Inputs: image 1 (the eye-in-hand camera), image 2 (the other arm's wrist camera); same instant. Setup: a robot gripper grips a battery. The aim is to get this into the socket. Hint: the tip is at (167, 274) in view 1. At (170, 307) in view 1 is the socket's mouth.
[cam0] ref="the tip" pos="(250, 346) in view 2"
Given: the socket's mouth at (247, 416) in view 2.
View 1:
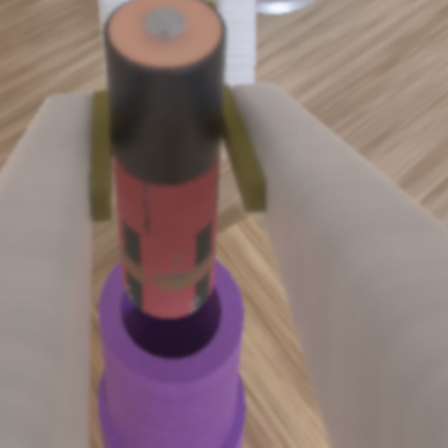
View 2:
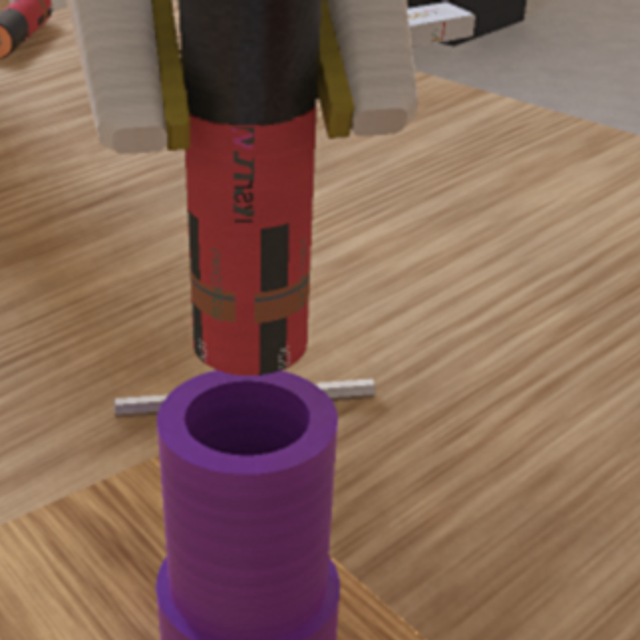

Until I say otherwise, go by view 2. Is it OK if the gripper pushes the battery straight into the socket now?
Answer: Yes. It's lined up and straight, so guide it straight in.
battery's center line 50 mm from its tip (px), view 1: (164, 27)
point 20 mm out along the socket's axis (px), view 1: (170, 234)
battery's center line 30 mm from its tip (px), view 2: (249, 106)
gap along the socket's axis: 10.6 mm
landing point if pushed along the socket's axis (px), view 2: (250, 414)
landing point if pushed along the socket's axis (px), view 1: (168, 310)
